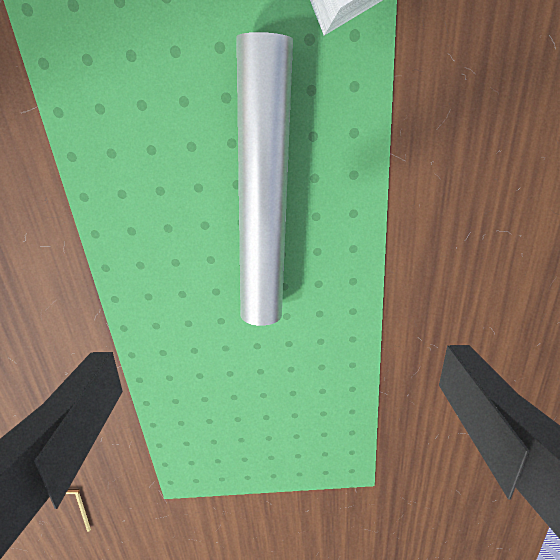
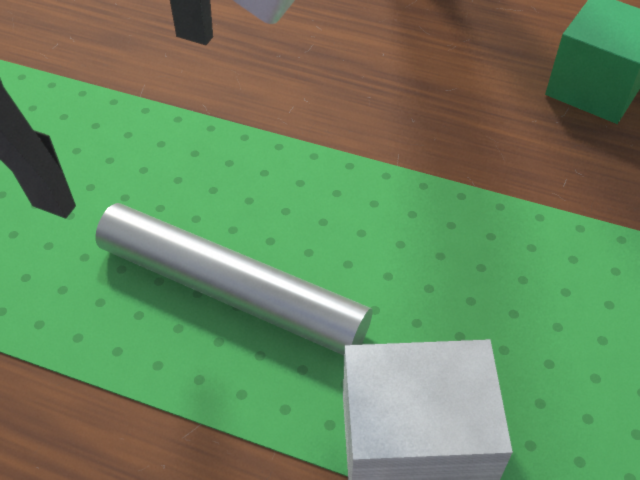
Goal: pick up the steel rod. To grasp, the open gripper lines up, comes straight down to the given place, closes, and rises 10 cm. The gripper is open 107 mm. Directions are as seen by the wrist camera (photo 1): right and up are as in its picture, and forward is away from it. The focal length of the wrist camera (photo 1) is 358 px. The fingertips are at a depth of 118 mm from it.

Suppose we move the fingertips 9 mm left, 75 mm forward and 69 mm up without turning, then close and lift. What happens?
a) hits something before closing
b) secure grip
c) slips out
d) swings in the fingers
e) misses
e

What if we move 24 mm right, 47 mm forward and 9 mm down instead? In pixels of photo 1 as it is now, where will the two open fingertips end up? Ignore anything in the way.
[216, 365] and [448, 360]

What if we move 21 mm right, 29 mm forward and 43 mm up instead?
[201, 249] and [462, 244]

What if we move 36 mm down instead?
[118, 483] and [442, 476]
